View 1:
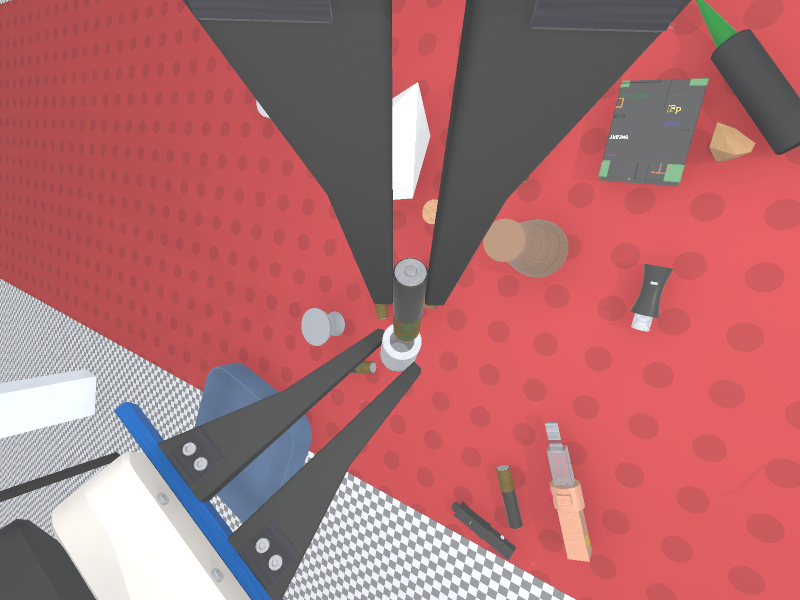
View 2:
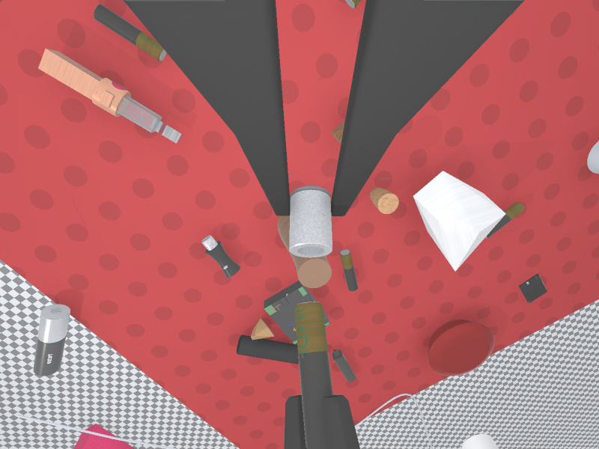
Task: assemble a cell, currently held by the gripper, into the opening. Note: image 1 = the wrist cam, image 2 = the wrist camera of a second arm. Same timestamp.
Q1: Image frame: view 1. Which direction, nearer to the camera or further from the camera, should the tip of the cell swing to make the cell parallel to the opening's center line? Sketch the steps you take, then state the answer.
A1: If it were straight, the cell would be seen about 19° from end-on
It's seen about 23° from end-on
Its rear end leans 23 - 19 = 4° further from the camera, so its tip points nearer to the camera
=> Further

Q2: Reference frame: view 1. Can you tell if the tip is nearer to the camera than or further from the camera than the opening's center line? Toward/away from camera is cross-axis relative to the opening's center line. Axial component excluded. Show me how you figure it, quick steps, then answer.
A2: View 1: tip at (406, 329), opening at (402, 340)
View 2: tip at (308, 304), opening at (310, 251)
Let g be the gap along the axis, d the offset away from view 1's camera, and s the offset to the right in view 1
s ≈ 0.4 mm
In view 1 it looks 4.7 mm out along the axis: 0.3 g + 0.95 d = 4.7
In view 2 it looks 19.7 mm out along the axis: 0.94 g + 0.29 d + 0.15 s = 19.7
Solving: g = 21.5 mm, d = -1.8 mm
=> Nearer

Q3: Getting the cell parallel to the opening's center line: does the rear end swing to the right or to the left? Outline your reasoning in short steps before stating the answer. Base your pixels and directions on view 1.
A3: Tip at (406, 329)
30 mm back along its center line: (409, 293)
If it were straight, that would be at (415, 300)
The difference has a component of 7.8 px to the left
At about 3.06 px/mm, that's 7.8 / 3.06 = 2.5 mm
Its rear end leans asin(2.5 / 30) = 5° that way, so its tip points to the right
=> Right
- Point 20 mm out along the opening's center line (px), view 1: (406, 325)
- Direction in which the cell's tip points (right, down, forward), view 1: [-0.02, 0.44, 0.90]
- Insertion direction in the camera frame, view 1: [-0.09, 0.38, 0.92]
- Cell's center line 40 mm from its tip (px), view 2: (321, 431)
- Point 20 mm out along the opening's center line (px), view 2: (311, 301)
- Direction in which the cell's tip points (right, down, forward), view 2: [-0.09, -0.91, 0.40]
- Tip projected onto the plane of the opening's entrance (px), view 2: (307, 250)
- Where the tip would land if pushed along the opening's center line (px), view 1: (401, 344)

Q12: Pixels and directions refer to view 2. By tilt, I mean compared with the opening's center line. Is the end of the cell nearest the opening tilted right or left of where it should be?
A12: left

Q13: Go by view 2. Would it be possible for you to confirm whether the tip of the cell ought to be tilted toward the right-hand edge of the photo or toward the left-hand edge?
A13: It ought to be tilted toward the right-hand edge.
